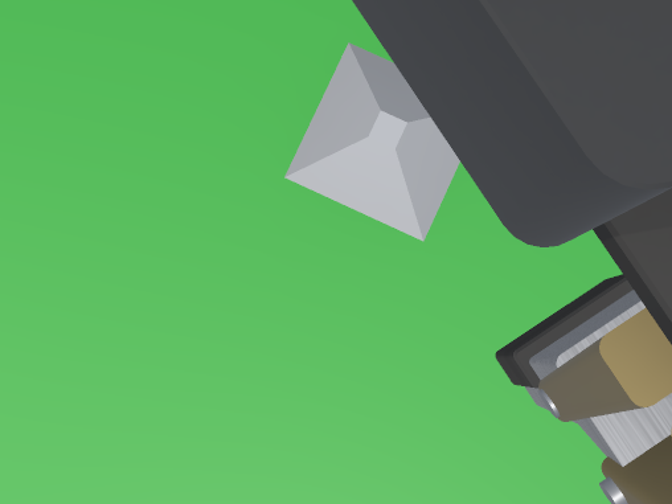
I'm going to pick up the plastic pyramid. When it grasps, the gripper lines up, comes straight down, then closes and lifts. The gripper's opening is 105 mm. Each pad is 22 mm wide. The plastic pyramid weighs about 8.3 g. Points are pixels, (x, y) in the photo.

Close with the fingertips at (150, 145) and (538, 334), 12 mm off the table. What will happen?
The fingers miss it, and close on air.
